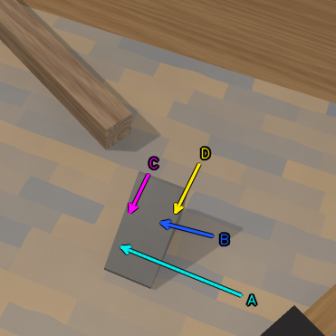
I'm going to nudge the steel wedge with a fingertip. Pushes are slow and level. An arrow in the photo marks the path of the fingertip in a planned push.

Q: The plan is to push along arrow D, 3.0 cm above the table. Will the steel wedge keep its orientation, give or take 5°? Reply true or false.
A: false
